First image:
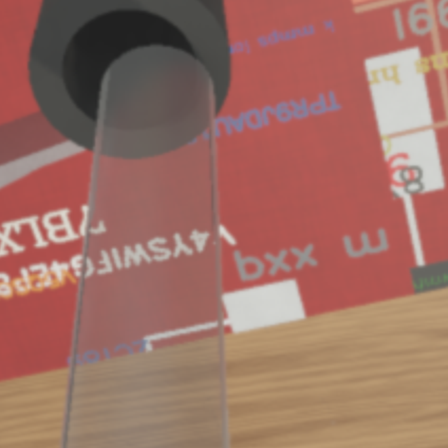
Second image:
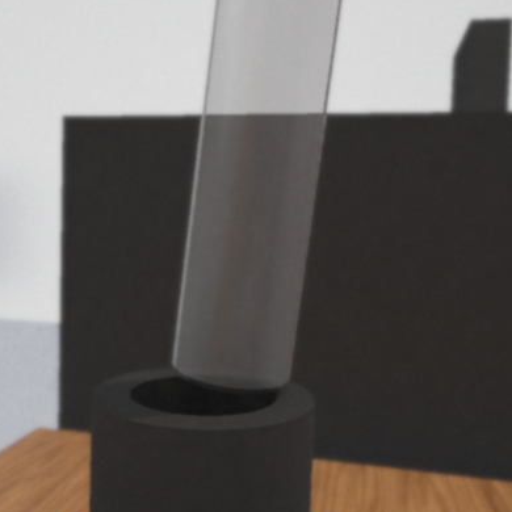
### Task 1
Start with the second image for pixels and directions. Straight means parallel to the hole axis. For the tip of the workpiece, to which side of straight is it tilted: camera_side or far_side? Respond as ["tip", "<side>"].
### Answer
["tip", "far_side"]

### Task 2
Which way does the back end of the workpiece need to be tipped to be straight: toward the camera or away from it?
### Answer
The back end needs to be tipped away from the camera.

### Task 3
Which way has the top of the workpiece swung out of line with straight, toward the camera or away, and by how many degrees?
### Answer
Toward the camera, 3°

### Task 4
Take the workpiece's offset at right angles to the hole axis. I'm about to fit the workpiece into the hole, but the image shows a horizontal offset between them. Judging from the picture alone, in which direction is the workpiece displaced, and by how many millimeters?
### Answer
Right, 3.8 mm.

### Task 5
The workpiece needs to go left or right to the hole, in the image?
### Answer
Left

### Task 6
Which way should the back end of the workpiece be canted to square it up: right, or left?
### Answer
It should be canted left.

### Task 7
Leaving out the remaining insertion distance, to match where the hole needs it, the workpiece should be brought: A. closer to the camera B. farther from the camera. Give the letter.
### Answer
A

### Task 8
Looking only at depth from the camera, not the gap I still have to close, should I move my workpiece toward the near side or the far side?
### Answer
Toward the near side.
